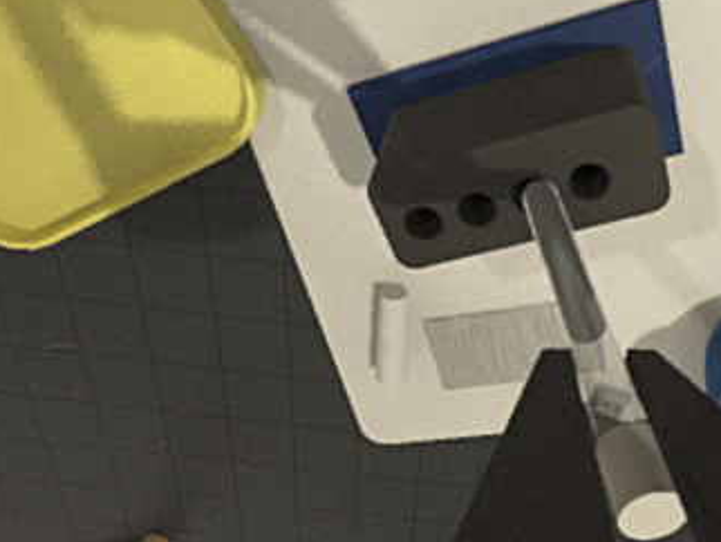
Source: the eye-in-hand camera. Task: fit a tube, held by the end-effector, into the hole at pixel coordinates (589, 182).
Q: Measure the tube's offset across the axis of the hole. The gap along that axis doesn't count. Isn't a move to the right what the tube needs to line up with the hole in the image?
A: Yes

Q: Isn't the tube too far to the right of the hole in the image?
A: No

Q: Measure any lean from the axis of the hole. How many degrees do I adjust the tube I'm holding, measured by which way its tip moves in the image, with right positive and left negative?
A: 8°
